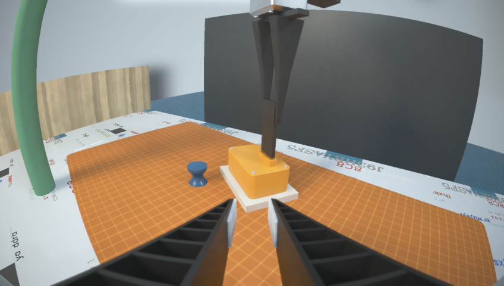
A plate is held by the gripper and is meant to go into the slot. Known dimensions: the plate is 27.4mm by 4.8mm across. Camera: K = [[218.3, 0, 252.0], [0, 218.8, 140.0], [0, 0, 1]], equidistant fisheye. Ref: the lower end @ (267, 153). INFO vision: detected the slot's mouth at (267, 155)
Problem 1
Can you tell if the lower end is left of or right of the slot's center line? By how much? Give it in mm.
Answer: 0.1 mm right

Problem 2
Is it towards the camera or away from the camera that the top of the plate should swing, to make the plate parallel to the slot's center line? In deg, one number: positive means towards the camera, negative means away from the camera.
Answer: 0

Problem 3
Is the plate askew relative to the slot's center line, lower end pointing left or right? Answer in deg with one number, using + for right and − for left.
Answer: 0

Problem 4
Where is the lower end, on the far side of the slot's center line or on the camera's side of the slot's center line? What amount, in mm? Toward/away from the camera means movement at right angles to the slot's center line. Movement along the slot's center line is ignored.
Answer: Can't tell exactly from this view: somewhere between 4.0 mm to the camera's side and 9.0 mm to the far side. A closer look or another angle would help.

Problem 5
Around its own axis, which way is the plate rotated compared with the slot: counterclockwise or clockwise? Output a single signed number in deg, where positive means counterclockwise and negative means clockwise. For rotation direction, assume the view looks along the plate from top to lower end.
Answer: 0
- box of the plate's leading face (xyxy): [260, 149, 274, 158]
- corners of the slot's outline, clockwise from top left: (260, 151), (264, 150), (275, 159), (270, 160)
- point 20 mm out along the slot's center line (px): (268, 139)
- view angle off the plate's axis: 66°
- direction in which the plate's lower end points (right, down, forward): [-0.04, 0.93, 0.36]
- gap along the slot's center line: 1.9 mm
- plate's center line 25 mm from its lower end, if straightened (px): (268, 134)
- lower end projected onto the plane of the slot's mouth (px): (267, 155)
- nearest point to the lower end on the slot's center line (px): (267, 153)
